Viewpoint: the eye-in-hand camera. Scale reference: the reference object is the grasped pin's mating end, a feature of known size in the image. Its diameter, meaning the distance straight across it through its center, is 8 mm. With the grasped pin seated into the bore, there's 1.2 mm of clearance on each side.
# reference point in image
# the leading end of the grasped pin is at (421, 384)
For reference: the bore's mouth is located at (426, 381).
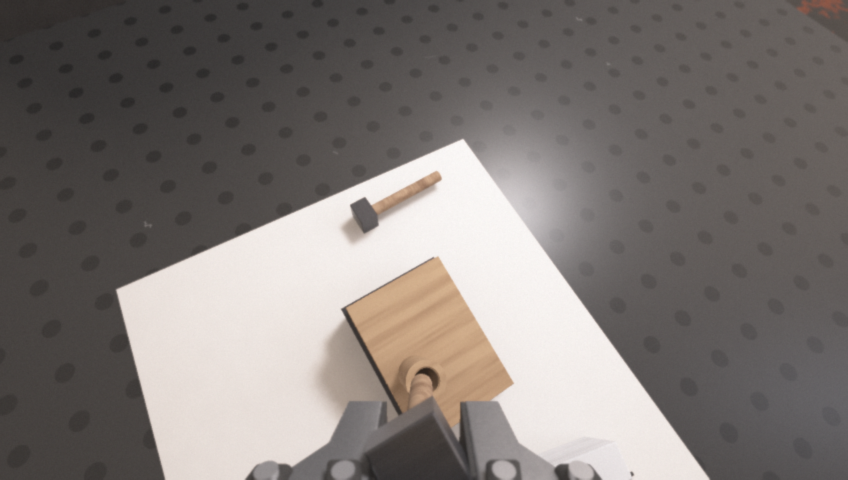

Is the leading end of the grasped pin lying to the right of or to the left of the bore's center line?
left
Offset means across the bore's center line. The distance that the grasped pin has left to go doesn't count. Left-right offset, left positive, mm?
3.9 mm
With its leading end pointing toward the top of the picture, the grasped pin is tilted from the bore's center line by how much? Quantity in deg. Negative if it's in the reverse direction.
7
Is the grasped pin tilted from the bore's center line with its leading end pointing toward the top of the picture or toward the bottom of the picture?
up
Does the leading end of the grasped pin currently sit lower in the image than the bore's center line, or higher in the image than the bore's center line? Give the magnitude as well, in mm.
higher, 0.1 mm
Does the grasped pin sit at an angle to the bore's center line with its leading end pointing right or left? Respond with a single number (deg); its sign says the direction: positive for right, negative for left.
8
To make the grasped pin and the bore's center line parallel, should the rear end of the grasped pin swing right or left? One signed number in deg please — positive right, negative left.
8
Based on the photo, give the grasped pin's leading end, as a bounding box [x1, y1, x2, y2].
[412, 375, 430, 394]
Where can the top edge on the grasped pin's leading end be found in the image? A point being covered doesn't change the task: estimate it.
(421, 375)
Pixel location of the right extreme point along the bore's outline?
(438, 380)
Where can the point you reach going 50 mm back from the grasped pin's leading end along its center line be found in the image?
(420, 437)
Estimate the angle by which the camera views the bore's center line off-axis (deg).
11°
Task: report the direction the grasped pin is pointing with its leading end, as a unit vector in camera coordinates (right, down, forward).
[0.00, 0.12, 0.99]
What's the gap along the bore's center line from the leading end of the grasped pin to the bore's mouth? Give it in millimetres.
Hard to tell when looking along the axis: about 0 to 17 mm. A side view would settle it.
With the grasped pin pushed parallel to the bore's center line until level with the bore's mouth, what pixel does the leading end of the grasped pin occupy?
(416, 381)
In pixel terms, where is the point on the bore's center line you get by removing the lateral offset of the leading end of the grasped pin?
(431, 384)
